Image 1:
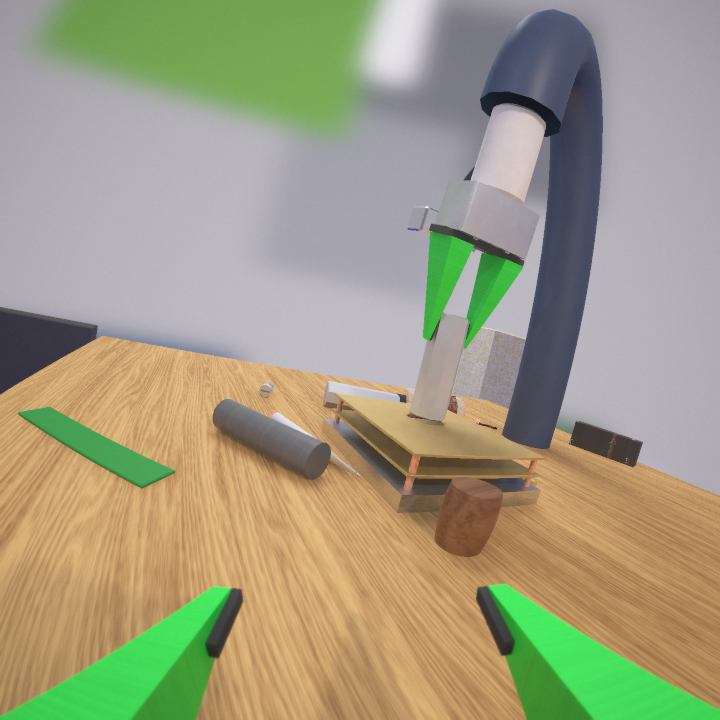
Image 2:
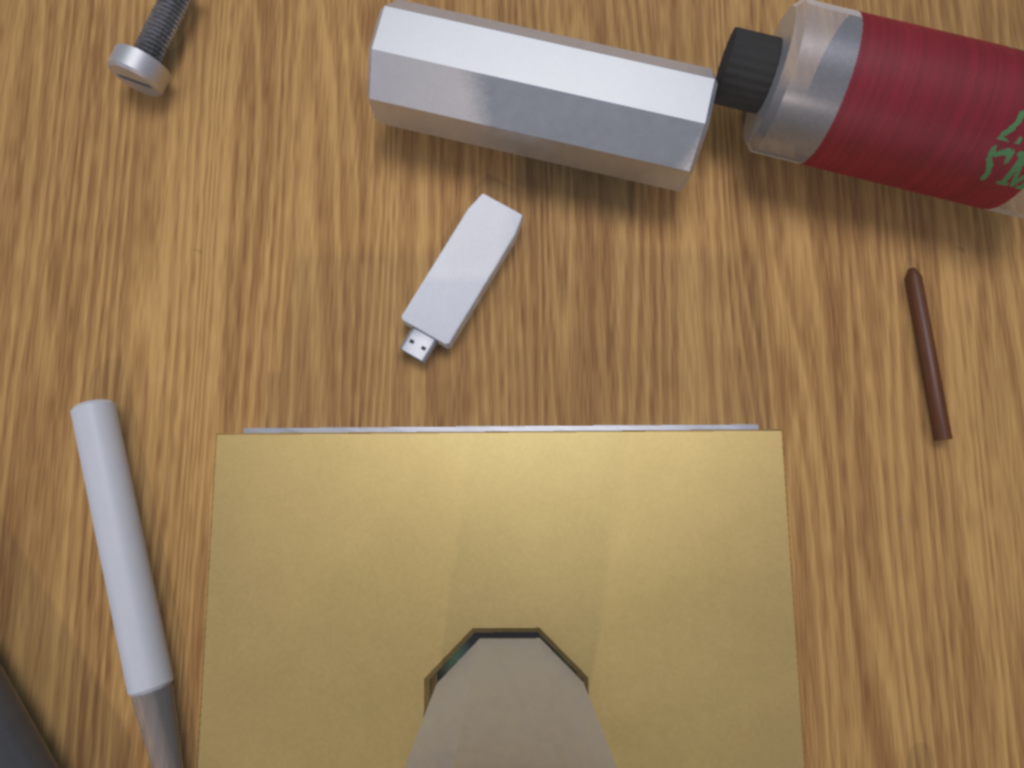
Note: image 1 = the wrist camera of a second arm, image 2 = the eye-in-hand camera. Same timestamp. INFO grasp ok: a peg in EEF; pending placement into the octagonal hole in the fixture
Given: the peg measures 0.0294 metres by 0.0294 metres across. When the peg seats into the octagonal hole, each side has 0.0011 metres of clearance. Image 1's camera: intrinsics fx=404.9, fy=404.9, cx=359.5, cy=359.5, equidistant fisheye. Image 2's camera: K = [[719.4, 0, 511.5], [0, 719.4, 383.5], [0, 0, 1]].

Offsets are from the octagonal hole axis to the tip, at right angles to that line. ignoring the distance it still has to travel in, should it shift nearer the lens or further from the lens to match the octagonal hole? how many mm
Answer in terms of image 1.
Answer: nearer the lens, 1 mm
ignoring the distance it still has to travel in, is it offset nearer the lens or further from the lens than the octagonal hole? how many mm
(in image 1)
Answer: further from the lens, 1 mm
